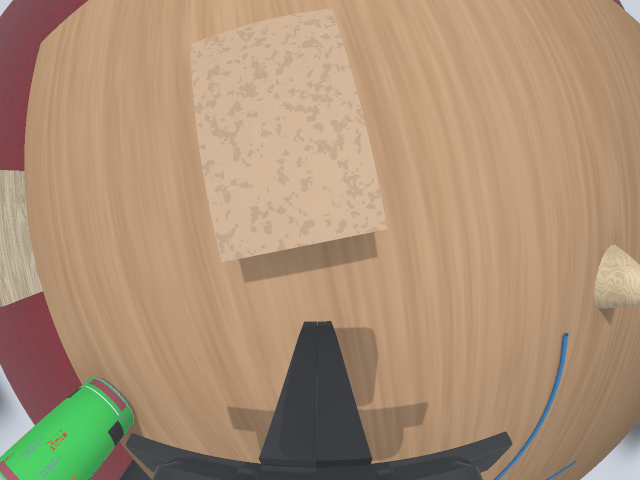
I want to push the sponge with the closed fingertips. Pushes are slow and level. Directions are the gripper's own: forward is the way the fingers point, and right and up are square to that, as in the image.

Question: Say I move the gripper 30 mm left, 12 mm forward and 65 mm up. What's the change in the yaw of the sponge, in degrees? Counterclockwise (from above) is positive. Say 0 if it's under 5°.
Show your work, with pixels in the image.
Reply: The push goes from (318, 331) to (250, 198).
In the image, it goes mostly up.
The center of mass is at (281, 127). Projected to the push's height, it's at (283, 132).
The push's line passes left of the center of mass.
Pushing up, left of the center of mass, turns it clockwise.
Answer: -16
